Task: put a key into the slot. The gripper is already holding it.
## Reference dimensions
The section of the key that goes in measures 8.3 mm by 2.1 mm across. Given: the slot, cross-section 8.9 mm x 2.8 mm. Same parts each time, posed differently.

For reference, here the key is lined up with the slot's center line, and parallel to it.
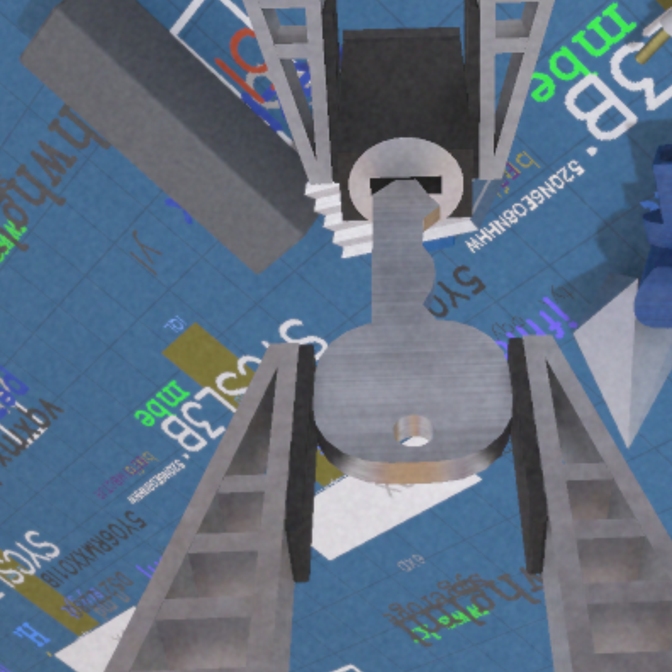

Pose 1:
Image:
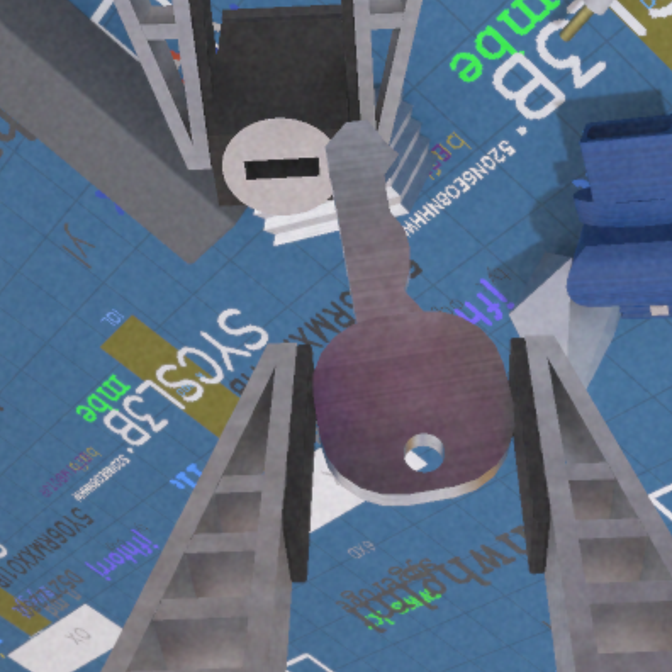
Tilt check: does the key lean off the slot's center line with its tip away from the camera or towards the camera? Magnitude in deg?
17.8 degrees towards
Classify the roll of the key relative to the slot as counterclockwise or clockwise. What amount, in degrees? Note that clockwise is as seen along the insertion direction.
0.0 degrees
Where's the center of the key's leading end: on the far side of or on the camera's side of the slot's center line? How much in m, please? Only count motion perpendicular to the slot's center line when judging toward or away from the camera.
0.0069 m to the camera's side
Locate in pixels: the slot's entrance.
[282, 168]
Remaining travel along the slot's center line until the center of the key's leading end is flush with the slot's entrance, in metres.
0.0014 m

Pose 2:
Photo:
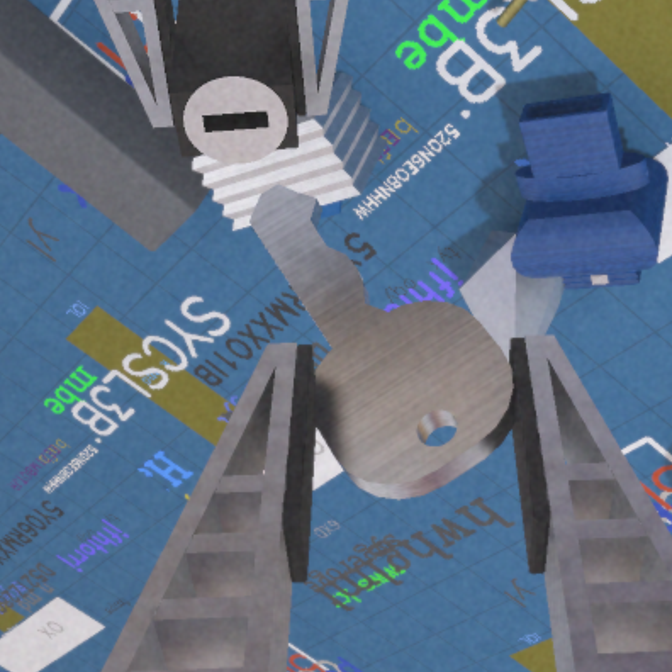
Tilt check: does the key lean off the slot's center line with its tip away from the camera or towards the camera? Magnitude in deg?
0.4 degrees towards
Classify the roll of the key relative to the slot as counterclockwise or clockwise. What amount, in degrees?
17.2 degrees counterclockwise
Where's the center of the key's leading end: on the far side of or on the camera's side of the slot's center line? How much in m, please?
0.0052 m to the camera's side
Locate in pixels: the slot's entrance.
[236, 121]
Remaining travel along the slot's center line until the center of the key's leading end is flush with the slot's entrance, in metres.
0.0243 m

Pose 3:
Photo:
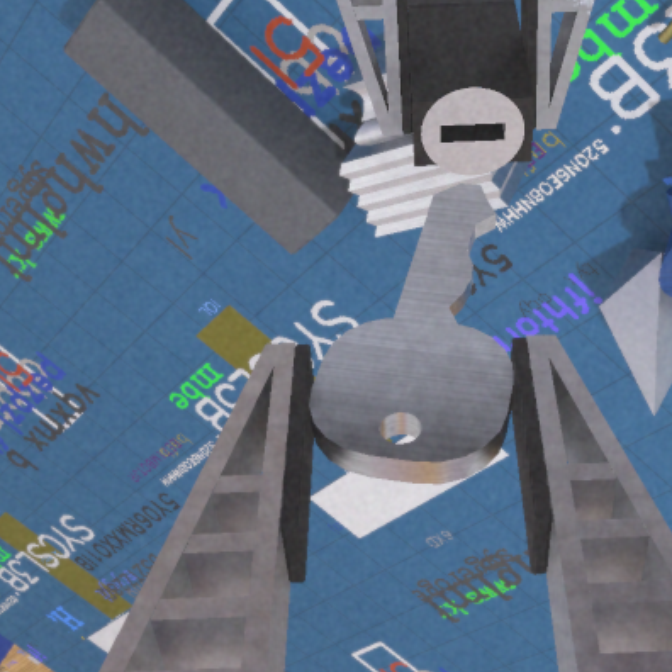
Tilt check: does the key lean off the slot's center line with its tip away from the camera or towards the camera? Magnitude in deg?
2.2 degrees away
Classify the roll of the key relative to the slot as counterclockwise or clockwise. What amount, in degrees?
0.8 degrees clockwise
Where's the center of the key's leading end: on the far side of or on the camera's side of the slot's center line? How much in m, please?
0.0031 m to the camera's side
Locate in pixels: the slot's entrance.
[472, 132]
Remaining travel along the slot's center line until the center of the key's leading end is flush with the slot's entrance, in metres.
0.0178 m
